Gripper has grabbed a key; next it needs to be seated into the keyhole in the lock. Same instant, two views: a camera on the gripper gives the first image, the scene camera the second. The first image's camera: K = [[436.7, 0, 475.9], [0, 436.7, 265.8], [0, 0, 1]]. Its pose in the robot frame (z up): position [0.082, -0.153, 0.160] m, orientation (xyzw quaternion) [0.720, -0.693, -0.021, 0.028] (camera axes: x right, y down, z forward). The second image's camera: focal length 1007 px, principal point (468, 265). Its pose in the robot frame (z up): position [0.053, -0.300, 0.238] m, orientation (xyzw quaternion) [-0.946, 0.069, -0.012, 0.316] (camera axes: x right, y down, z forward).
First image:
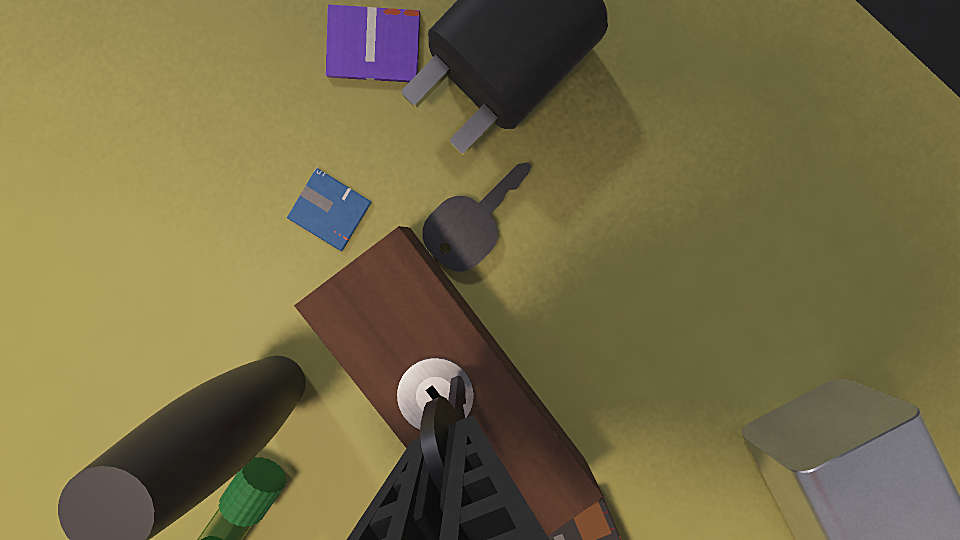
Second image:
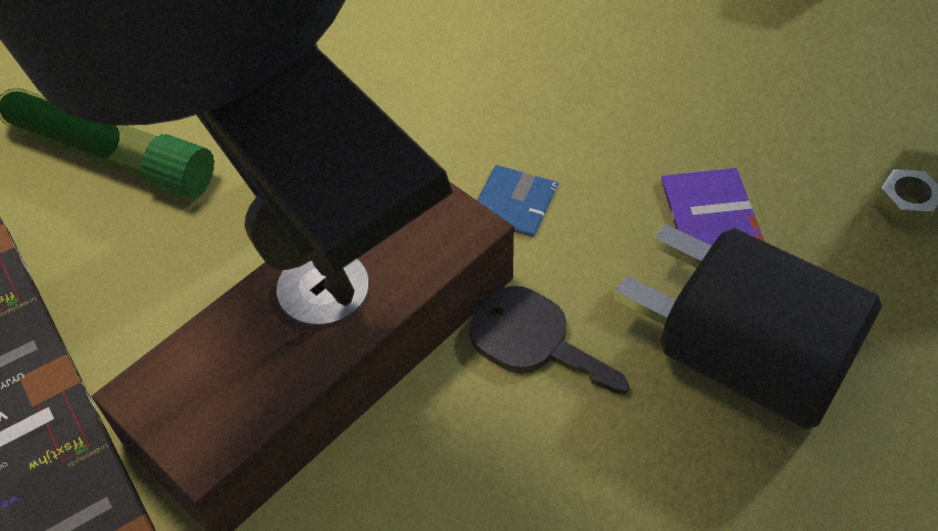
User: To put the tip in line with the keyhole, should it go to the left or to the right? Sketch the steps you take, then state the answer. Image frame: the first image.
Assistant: Tip at (459, 380), keyhole at (435, 395)
Gap along the axis ≈ 1.9 mm
Pushed straight in, it lands at (459, 378)
Its miss has a component of 21.0 px to the right
Scale that way ≈ 3.19 px/mm
Offset = 21.0 / 3.19 = 6.6 mm
Answer: left

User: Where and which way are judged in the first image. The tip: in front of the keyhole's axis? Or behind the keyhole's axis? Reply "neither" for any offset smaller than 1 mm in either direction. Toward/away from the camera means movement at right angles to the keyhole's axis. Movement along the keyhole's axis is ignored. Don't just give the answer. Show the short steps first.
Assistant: The first image: tip at (459, 380), keyhole at (435, 395)
The second image: tip at (346, 301), keyhole at (322, 285)
Let g be the gap along the axis, d the offset away from the first image's camera, and s the offset to the right in the first image
s ≈ 6.6 mm
In the first image it looks -6.0 mm out along the axis: 0.36 g + 0.93 d - 0.06 s = -6.0
In the second image it looks -5.4 mm out along the axis: 0.6 g + 0.21 d - 0.77 s = -5.4
Solving: g = 1.8 mm, d = -6.7 mm
Answer: in front

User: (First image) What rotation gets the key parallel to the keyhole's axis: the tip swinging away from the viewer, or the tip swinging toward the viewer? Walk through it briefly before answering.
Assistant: If it were straight, the key would be seen about 19° from end-on
It's seen about 29° from end-on
Its back end leans 29 - 19 = 10° away from the viewer, so its tip points toward the viewer
Answer: away

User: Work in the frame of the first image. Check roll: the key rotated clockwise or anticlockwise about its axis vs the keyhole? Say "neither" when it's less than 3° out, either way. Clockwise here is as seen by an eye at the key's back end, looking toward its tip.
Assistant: clockwise
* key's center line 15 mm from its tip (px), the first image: (457, 407)
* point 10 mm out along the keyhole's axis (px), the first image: (432, 408)
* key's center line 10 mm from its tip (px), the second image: (334, 279)
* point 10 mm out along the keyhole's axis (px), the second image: (317, 262)
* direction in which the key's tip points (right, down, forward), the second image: [0.19, 0.57, 0.80]
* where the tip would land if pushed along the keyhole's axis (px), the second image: (346, 305)
